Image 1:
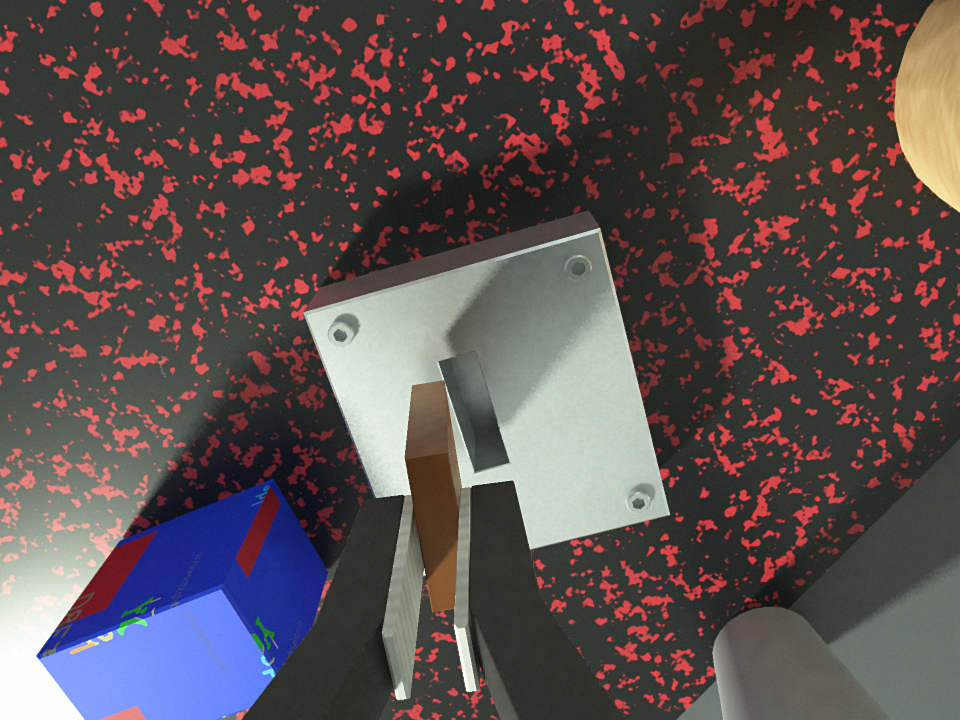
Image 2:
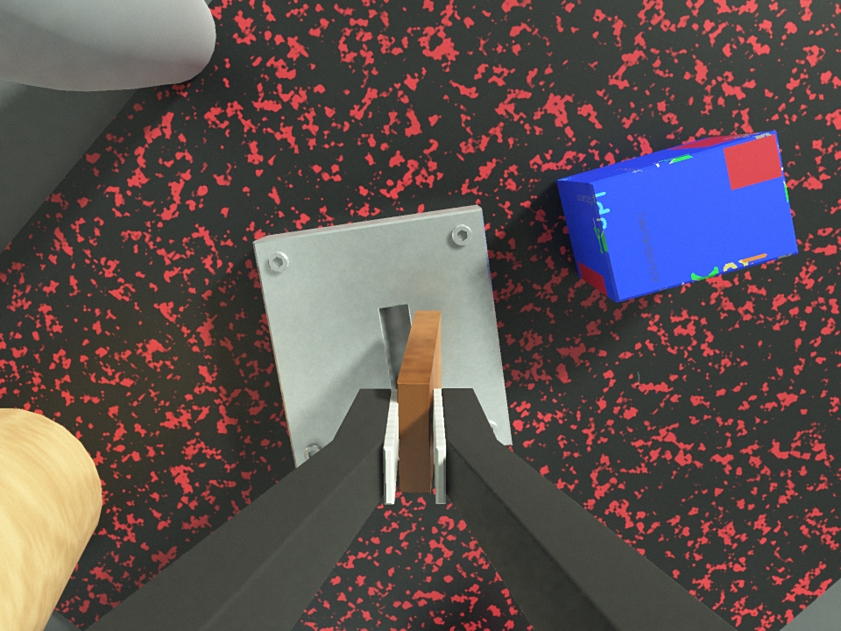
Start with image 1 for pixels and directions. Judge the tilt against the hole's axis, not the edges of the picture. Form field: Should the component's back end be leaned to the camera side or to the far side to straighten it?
The back end should be leaned 9° to the far side.
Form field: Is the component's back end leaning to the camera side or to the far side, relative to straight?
The back end leans 9° to the camera side.
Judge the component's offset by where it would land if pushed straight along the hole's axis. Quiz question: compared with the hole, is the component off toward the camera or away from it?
Away from it
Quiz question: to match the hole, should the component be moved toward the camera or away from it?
Toward it
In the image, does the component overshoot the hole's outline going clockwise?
Yes.
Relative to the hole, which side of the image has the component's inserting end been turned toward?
Left
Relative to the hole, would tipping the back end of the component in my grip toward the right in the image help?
No
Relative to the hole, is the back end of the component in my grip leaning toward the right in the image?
Yes
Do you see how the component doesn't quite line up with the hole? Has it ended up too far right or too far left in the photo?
It's ended up too far left.
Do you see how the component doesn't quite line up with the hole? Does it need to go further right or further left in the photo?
It needs to go further right.
